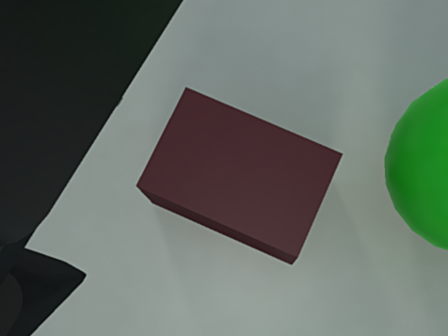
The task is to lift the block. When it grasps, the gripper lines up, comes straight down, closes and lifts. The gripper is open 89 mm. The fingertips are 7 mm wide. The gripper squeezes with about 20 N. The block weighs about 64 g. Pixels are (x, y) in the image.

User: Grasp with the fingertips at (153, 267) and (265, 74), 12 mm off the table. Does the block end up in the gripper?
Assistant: Yes
